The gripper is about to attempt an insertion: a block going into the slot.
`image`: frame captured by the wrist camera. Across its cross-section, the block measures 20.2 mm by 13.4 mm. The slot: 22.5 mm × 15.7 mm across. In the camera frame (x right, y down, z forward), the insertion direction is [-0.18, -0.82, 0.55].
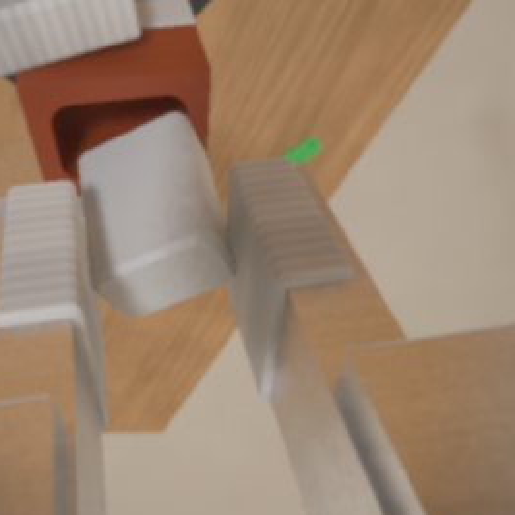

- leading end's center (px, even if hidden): (143, 157)
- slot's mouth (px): (123, 140)
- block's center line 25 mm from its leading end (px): (164, 271)
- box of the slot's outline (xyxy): [46, 92, 187, 182]
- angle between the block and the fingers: 10.8 deg
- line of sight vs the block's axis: 41.8 deg
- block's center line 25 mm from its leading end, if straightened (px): (165, 268)
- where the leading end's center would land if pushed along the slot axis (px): (142, 151)
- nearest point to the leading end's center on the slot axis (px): (124, 146)

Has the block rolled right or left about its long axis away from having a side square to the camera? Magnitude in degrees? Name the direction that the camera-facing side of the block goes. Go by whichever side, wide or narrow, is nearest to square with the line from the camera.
left, 18.6 deg

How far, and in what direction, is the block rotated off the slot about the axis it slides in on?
23.3 degrees counterclockwise

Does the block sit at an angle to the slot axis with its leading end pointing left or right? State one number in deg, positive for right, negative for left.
0.4

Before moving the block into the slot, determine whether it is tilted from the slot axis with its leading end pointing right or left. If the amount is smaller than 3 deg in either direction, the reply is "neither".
neither

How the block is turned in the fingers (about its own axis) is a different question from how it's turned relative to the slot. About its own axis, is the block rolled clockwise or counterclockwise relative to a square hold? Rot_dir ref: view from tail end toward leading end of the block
counterclockwise

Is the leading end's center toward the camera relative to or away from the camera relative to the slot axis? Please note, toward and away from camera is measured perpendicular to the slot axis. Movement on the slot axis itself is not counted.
away

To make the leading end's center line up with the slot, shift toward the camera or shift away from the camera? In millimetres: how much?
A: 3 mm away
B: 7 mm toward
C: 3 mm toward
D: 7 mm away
C

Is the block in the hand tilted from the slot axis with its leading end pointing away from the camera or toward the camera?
toward
